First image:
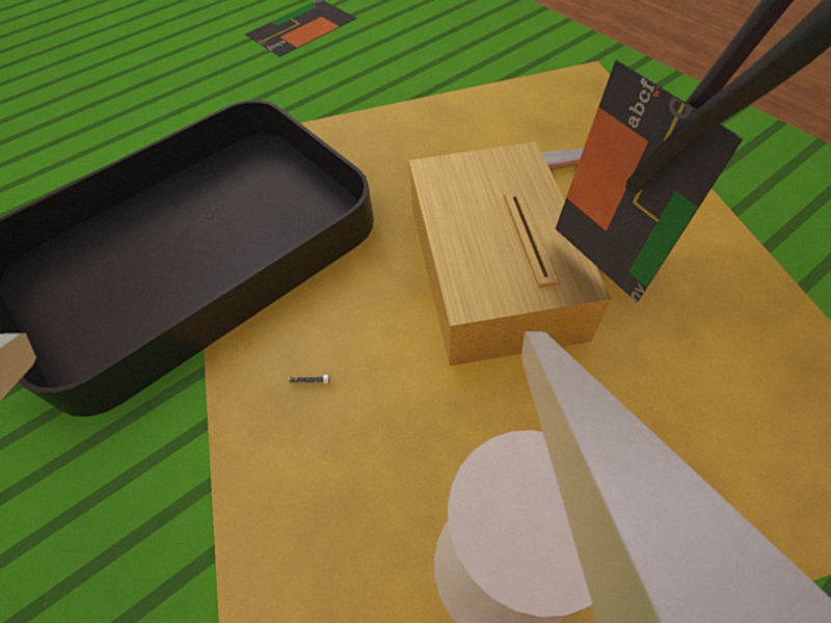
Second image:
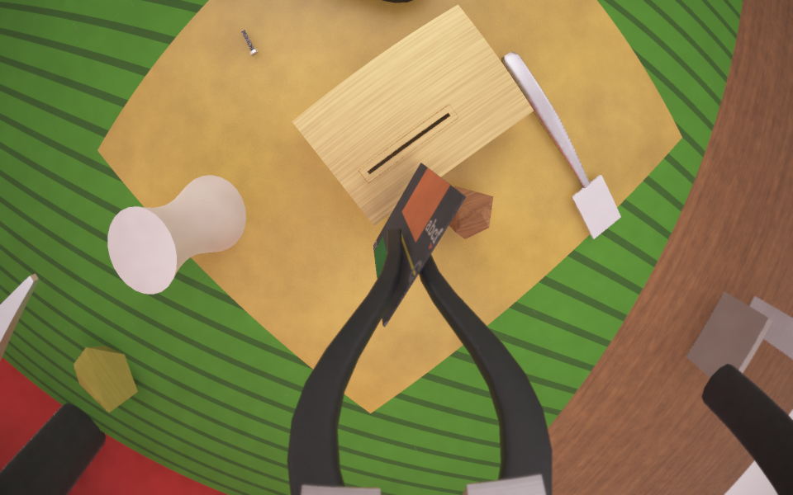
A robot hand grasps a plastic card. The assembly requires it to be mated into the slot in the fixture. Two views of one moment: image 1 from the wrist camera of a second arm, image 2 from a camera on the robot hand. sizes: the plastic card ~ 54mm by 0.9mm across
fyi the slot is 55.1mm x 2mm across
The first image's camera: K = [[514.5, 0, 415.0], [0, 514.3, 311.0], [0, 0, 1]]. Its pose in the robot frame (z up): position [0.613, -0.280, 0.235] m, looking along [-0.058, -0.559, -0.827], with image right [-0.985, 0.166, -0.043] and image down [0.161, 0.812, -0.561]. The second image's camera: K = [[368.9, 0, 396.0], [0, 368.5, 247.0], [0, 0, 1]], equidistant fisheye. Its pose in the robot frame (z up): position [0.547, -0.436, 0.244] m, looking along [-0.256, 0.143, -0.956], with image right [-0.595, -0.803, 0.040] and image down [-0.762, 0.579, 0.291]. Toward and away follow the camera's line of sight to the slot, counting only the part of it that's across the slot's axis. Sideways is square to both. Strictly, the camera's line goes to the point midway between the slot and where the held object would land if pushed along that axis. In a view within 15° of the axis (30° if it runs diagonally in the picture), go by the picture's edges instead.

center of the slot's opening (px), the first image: (529, 234)
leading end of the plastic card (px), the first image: (594, 263)
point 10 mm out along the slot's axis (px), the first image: (532, 220)
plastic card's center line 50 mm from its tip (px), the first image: (634, 180)
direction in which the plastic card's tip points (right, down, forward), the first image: [-0.03, 0.58, 0.81]
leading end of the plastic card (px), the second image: (397, 205)
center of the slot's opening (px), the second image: (408, 143)
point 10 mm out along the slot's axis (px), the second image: (410, 143)
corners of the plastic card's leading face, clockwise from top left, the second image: (419, 164), (420, 165), (375, 243), (374, 243)
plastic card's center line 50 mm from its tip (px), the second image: (408, 232)
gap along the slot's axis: 1.5 mm
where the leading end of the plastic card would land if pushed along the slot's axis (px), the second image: (396, 204)
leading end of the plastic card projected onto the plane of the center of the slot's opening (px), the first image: (593, 265)

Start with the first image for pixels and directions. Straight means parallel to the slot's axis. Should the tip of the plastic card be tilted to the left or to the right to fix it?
The tip should be tilted to the right.

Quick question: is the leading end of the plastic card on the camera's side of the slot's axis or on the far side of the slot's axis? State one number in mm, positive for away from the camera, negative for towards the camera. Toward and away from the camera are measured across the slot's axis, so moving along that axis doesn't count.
-10.2

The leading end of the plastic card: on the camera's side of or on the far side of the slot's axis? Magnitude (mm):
camera's side, 10.2 mm

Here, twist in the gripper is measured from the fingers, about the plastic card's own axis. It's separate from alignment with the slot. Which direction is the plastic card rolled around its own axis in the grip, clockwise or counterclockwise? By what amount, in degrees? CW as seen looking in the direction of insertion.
clockwise, 31 degrees

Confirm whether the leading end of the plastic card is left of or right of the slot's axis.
right

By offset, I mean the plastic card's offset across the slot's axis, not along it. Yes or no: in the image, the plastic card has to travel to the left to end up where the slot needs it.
Yes

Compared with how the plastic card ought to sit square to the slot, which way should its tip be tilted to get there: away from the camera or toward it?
Away from the camera

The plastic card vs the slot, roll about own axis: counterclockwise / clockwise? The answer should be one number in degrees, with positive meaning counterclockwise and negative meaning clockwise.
24

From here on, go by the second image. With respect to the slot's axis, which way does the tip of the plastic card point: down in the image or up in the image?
up

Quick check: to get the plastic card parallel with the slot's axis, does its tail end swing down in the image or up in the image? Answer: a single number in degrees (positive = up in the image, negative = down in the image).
3
